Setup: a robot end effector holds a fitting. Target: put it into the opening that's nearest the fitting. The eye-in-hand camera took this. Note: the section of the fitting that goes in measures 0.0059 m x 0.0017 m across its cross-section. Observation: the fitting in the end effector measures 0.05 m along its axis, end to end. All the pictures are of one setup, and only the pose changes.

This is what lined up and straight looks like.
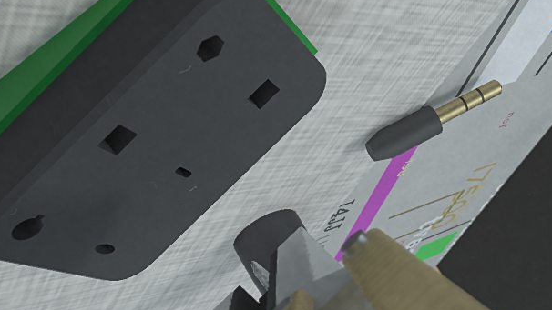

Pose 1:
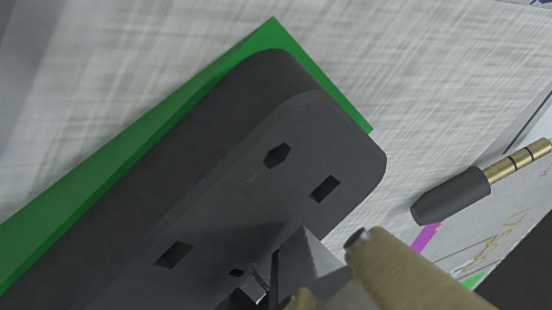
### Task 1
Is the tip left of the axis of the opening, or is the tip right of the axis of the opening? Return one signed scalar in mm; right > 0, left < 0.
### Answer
3.8
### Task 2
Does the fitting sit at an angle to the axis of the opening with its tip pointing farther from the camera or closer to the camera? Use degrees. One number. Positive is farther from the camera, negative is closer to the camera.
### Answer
-2
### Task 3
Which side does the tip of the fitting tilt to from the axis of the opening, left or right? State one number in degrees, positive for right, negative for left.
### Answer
-2
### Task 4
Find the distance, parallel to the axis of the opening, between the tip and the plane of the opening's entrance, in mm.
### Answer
0.2 mm

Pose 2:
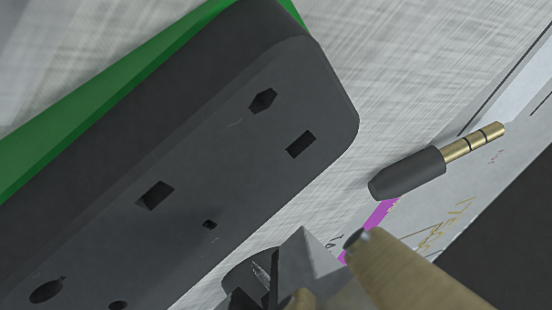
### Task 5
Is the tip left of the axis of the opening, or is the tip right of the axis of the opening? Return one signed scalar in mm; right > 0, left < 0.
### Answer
2.2
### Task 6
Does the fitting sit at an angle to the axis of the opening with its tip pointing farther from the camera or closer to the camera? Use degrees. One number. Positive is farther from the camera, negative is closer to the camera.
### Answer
0
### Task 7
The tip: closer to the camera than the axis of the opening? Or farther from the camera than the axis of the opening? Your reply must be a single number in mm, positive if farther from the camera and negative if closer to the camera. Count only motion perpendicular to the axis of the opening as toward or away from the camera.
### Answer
4.6
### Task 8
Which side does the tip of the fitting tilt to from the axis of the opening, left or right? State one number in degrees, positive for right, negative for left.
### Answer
0
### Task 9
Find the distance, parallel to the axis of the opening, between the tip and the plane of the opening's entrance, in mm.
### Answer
12.1 mm
